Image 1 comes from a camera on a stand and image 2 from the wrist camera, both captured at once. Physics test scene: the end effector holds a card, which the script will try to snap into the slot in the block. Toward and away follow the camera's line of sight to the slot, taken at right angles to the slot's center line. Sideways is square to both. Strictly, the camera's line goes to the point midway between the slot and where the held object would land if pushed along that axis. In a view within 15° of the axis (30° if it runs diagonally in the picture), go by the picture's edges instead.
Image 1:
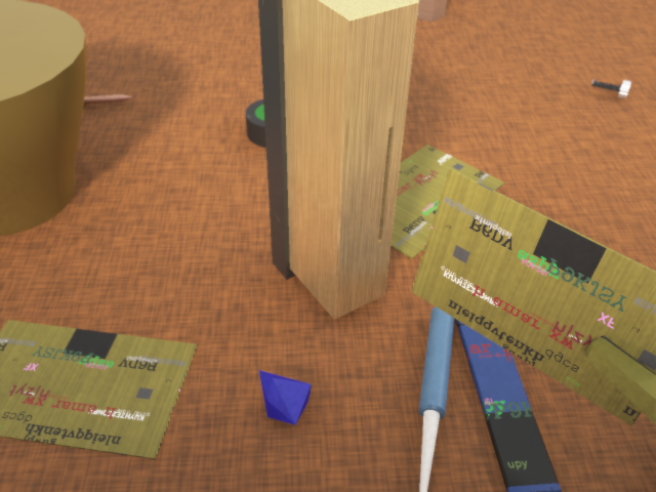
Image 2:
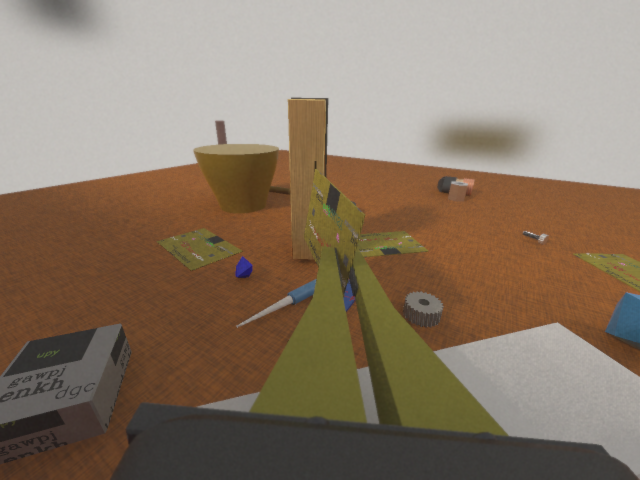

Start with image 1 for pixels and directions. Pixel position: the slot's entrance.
[385, 188]
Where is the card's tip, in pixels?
[429, 234]
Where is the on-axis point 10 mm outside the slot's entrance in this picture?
[401, 202]
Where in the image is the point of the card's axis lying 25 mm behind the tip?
[491, 268]
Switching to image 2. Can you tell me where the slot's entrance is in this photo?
[315, 194]
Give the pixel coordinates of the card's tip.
[309, 204]
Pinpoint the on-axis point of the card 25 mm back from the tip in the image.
[318, 217]
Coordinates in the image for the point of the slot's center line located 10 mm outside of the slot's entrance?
[314, 197]
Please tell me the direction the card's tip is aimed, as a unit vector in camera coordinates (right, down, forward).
[-0.27, -0.46, 0.85]
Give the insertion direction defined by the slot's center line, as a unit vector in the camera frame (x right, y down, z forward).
[0.03, -0.43, 0.90]
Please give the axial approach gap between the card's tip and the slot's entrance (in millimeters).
29.1
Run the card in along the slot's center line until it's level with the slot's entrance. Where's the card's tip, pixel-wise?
[311, 194]
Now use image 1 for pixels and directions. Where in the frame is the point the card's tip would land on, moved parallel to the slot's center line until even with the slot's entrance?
[379, 190]
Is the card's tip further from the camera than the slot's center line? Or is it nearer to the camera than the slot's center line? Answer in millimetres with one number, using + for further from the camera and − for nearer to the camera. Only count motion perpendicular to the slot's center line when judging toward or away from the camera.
-1.9
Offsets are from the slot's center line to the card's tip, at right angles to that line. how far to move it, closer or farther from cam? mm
farther, 1.9 mm
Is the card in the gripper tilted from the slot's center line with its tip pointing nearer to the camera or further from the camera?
Nearer
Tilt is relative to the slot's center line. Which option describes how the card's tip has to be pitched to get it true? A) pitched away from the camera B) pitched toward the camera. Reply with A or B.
A
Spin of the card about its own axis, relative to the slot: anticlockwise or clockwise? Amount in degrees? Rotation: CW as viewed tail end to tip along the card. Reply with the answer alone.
9° clockwise
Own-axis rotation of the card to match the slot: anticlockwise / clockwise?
Anticlockwise
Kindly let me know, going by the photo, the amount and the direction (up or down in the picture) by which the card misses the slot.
Down, 2.0 mm
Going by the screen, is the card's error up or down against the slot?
The error is down on the screen.
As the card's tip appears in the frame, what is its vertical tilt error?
Tip tilted down
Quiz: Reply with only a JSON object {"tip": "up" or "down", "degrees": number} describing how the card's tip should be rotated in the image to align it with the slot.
{"tip": "up", "degrees": 11}
